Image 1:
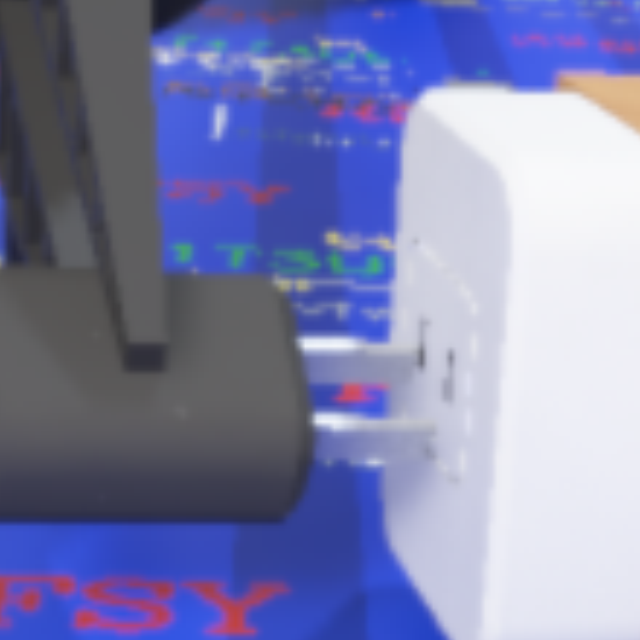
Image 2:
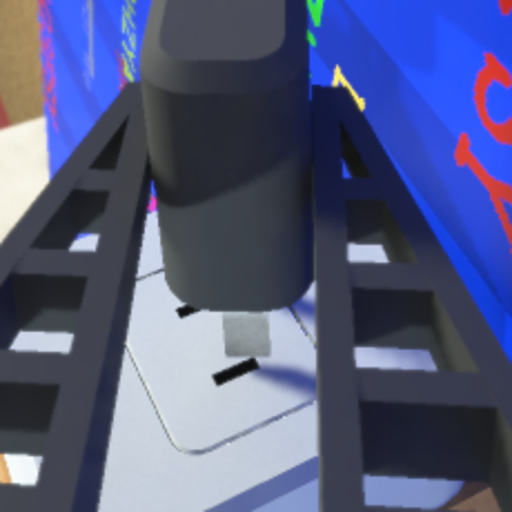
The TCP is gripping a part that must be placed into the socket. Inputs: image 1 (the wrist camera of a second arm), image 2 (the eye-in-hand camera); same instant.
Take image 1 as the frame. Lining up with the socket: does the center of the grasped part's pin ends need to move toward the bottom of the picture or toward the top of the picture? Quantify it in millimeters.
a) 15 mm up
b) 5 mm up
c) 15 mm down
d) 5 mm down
b
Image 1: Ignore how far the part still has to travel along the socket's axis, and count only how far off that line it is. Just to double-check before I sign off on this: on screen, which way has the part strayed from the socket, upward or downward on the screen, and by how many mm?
Downward, 5 mm
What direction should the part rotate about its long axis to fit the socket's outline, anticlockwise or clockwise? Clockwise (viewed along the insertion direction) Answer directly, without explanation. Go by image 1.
Anticlockwise
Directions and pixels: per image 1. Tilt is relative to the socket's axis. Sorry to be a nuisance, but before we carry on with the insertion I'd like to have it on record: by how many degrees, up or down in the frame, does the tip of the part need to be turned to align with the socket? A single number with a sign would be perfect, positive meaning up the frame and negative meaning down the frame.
+2°
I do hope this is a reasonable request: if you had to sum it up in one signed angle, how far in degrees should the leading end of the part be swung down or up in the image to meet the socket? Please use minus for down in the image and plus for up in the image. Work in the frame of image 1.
+2°
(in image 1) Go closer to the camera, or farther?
Closer.
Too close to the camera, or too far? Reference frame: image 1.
Too far.
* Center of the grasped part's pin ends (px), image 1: (422, 401)
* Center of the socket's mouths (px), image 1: (435, 360)
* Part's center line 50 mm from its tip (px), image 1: (13, 393)
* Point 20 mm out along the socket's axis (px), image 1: (277, 361)
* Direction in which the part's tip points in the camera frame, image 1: [0.92, -0.01, 0.38]
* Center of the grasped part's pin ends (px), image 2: (250, 316)
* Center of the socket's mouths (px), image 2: (216, 337)
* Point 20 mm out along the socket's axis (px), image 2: (211, 233)
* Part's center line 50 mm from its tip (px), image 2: (228, 36)
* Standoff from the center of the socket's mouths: 1 mm
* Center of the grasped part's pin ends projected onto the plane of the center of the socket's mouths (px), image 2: (250, 323)
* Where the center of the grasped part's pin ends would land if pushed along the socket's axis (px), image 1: (432, 401)
